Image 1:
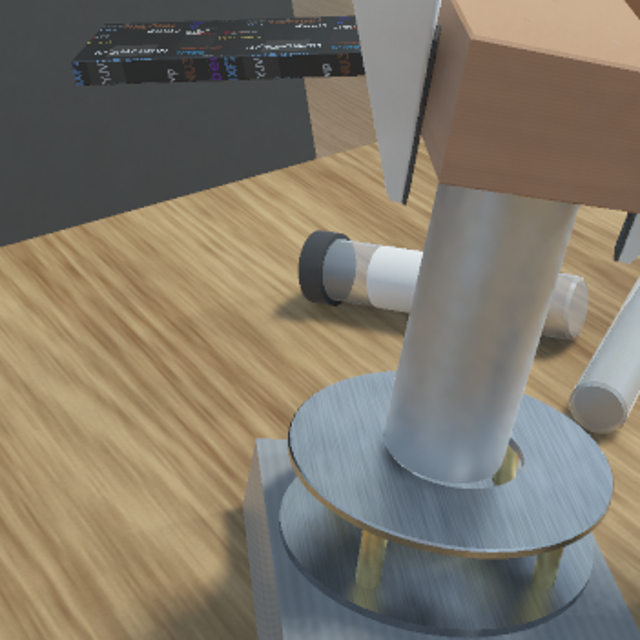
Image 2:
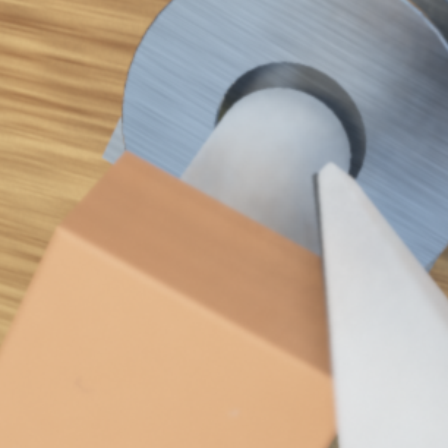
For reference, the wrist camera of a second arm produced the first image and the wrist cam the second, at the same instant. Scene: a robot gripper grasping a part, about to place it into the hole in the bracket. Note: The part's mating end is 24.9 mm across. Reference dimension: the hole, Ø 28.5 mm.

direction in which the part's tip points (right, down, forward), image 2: [0.22, -0.30, 0.93]
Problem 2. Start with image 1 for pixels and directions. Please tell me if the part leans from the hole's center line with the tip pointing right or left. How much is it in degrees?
left, 3°
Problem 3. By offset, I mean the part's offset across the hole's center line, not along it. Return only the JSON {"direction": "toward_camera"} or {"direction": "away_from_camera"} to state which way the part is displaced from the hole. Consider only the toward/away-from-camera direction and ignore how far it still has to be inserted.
{"direction": "toward_camera"}
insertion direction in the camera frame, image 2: [0.30, -0.29, 0.91]
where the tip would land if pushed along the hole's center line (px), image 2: (283, 151)
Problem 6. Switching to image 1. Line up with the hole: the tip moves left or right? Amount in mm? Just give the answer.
right, 2.6 mm
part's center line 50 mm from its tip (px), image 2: (217, 279)
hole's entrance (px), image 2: (288, 137)
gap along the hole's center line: 1.3 mm
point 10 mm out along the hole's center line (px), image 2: (273, 156)
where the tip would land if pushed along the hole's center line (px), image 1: (442, 449)
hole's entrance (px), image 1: (456, 449)
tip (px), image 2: (281, 153)
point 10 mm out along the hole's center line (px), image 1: (464, 407)
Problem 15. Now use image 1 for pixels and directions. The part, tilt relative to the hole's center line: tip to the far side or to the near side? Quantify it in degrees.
far side, 4°
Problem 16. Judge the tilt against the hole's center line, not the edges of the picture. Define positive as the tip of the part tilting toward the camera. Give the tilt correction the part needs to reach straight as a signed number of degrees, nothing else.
4
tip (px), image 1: (443, 444)
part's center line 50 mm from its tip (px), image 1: (501, 221)
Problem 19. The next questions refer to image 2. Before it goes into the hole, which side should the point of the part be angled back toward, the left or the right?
It should be angled back toward the right.
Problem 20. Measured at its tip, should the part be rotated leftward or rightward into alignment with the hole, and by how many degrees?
Rightward, 5°
